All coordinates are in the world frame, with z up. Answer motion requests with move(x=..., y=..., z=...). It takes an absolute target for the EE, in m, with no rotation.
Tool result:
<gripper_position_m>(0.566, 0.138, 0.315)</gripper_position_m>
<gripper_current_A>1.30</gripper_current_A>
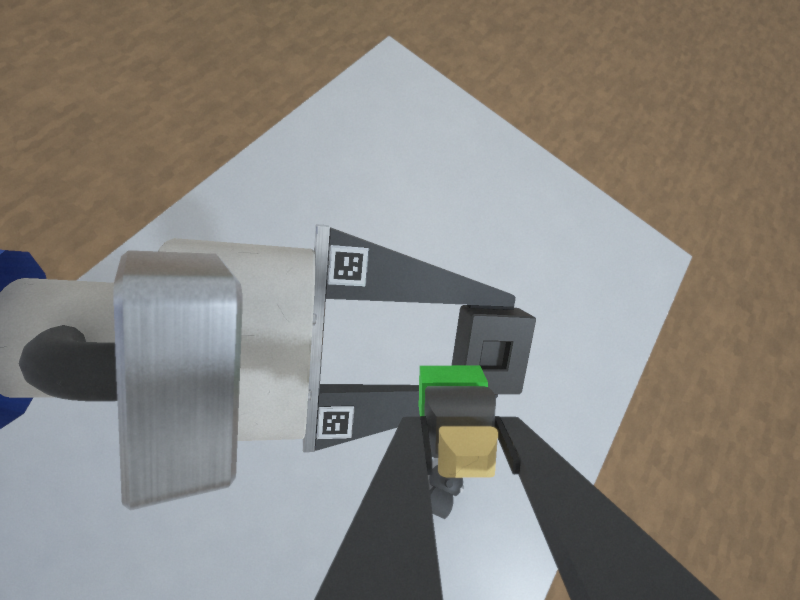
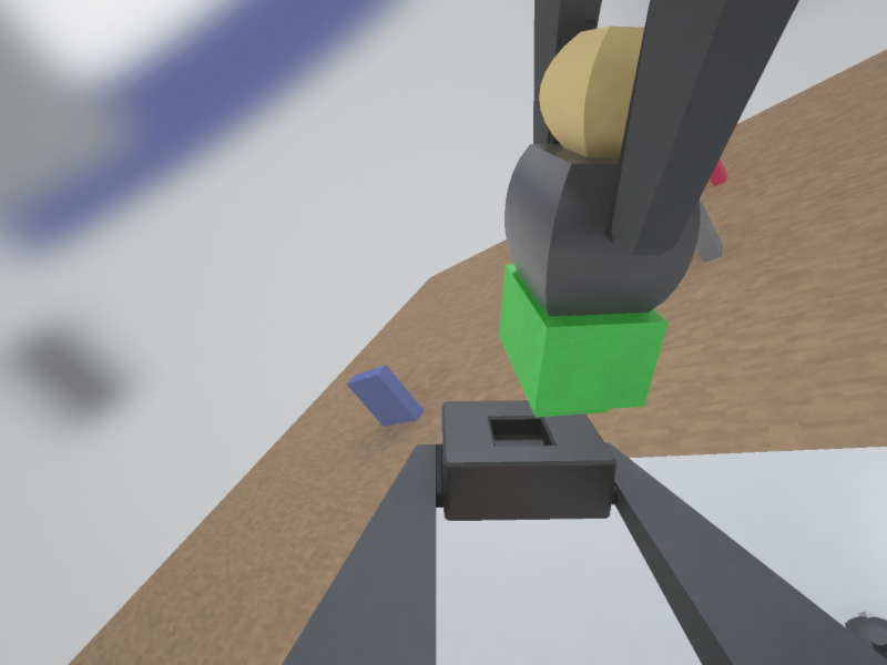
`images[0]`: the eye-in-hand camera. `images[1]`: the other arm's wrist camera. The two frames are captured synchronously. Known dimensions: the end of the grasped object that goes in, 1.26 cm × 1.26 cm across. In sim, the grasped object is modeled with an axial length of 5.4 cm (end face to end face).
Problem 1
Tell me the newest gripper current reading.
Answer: 1.30 A

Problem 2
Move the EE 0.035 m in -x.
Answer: move(x=0.531, y=0.138, z=0.315)
